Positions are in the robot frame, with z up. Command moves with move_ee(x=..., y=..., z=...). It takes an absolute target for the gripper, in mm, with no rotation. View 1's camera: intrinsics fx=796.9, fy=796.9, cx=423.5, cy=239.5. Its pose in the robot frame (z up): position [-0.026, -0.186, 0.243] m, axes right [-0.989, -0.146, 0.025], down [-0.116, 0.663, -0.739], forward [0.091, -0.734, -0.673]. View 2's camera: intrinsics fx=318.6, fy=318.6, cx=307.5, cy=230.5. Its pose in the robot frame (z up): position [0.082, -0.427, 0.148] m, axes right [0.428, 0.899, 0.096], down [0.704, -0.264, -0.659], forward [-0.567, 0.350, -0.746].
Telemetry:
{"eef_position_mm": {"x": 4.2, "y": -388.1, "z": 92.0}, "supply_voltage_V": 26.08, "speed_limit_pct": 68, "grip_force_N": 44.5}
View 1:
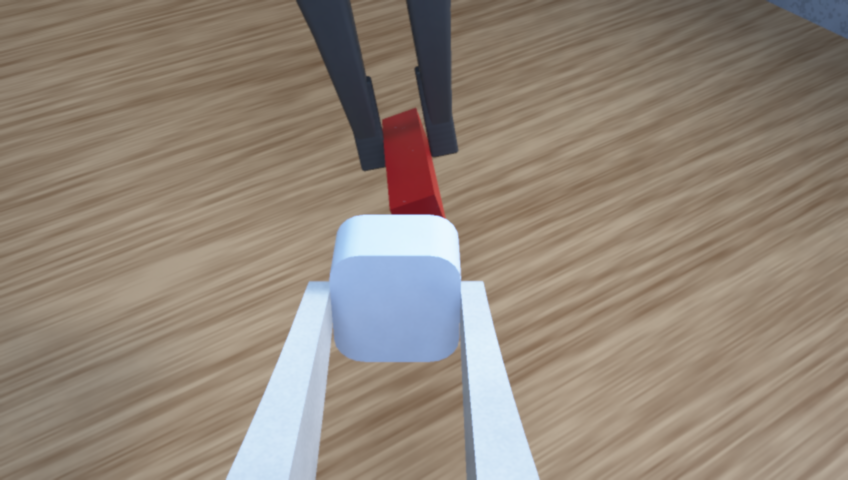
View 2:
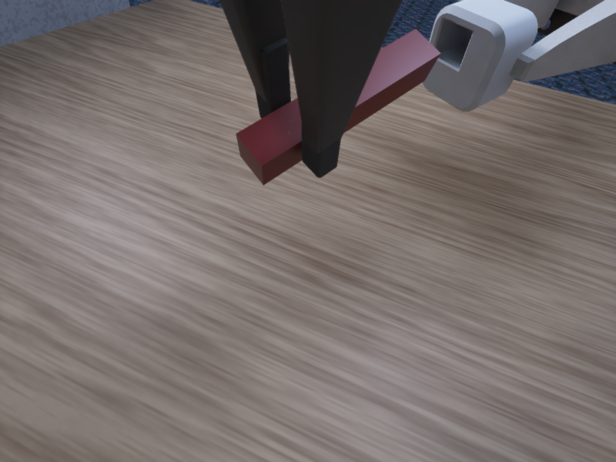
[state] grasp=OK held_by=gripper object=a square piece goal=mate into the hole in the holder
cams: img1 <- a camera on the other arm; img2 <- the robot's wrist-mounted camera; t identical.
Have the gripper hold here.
move_ee(x=4.2, y=-388.1, z=92.0)

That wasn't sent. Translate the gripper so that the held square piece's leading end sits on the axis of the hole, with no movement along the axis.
move_ee(x=5.8, y=-388.0, z=92.9)
